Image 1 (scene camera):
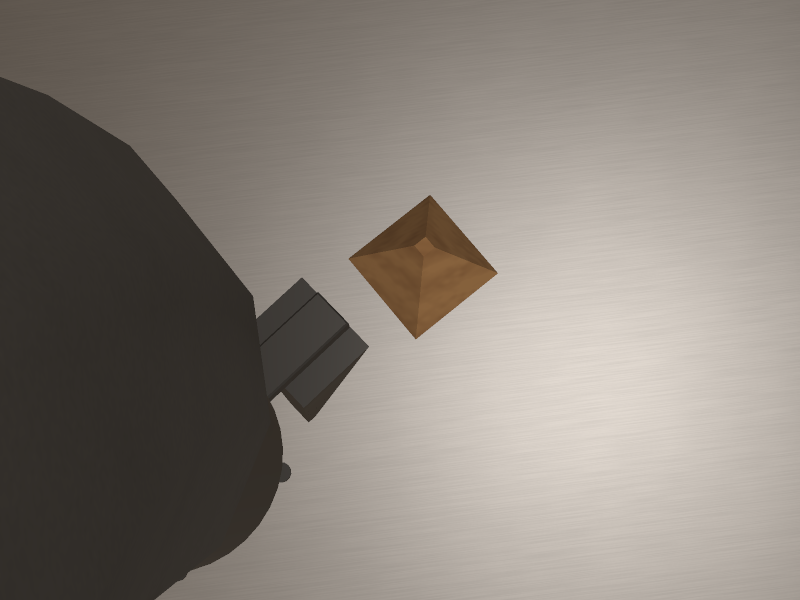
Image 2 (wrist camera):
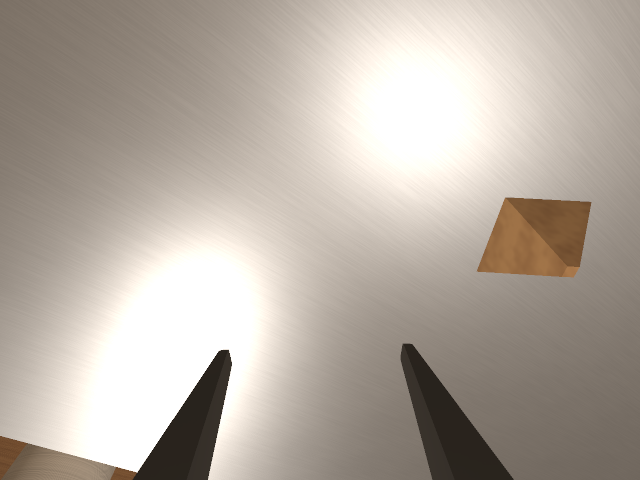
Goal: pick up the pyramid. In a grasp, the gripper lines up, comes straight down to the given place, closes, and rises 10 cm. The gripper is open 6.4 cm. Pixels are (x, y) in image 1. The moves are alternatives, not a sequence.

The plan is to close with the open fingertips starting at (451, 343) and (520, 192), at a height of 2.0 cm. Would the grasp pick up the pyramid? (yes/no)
no

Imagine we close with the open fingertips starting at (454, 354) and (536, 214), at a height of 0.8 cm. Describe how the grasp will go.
The fingers miss it, and close on air.
